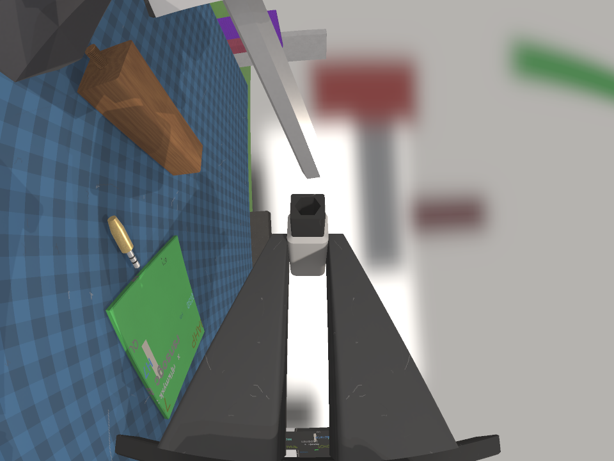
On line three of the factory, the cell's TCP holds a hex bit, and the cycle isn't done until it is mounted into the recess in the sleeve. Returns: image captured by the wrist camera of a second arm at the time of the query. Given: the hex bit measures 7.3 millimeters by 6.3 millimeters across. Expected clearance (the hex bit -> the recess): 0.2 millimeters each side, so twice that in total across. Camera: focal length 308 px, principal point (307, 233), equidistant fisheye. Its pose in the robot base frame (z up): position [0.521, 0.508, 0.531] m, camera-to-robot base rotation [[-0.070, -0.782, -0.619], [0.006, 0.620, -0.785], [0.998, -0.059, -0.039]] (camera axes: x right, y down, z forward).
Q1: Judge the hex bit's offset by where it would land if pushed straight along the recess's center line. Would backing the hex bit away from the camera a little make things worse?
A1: Yes
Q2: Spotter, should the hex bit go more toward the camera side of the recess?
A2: Yes
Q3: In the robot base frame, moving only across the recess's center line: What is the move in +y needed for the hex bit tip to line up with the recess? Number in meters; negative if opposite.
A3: 0.0027
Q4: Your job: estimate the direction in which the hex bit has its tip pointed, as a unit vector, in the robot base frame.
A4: [-0.94, -0.25, 0.24]
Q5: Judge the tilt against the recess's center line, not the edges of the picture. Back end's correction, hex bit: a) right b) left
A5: a
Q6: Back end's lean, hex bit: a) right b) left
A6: b
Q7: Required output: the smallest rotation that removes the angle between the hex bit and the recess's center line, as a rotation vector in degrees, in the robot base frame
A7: [5, -17, 4]
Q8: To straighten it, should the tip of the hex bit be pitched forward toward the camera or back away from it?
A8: The tip should be pitched back away from the camera.
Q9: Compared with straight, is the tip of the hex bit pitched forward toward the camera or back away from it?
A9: The tip is pitched forward toward the camera.
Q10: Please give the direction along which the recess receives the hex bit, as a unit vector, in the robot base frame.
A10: [-0.94, -0.33, -0.06]
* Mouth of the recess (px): (307, 205)
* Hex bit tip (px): (315, 170)
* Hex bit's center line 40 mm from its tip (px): (256, 32)
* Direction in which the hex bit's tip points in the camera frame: [0.30, 0.56, 0.77]
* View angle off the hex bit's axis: 50°
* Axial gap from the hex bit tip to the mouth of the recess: 0.0118 m
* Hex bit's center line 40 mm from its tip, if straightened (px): (318, 25)
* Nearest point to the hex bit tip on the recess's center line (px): (307, 178)
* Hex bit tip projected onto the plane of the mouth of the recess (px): (314, 198)
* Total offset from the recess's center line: 0.0036 m
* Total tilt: 18°
